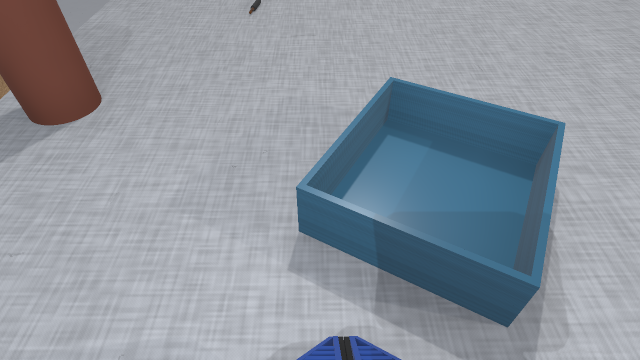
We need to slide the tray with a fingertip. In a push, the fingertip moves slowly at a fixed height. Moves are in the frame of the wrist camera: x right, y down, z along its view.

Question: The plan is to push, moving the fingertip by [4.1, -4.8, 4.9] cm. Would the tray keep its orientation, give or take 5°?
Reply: Yes.

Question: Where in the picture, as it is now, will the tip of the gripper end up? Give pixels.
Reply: [415, 222]

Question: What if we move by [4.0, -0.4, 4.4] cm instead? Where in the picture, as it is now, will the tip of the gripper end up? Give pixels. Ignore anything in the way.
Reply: [415, 309]

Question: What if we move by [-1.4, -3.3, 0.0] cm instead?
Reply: [307, 275]

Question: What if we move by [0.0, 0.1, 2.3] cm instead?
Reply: [340, 335]
